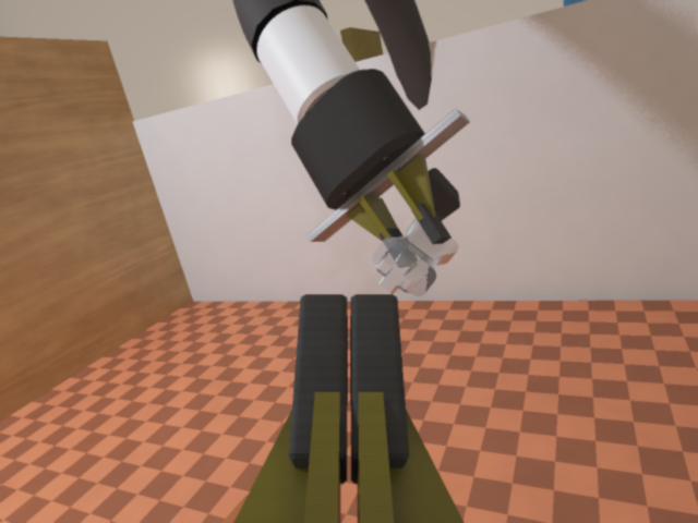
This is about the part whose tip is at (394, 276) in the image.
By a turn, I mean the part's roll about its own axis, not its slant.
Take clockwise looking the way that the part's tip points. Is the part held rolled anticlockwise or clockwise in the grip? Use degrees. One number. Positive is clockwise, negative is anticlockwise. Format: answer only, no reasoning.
17
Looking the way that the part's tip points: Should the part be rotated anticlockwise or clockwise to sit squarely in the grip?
Anticlockwise
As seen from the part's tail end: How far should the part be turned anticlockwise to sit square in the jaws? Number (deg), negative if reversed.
17
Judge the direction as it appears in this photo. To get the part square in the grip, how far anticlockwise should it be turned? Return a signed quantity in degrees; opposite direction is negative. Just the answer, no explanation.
-17
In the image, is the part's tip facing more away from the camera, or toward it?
Toward
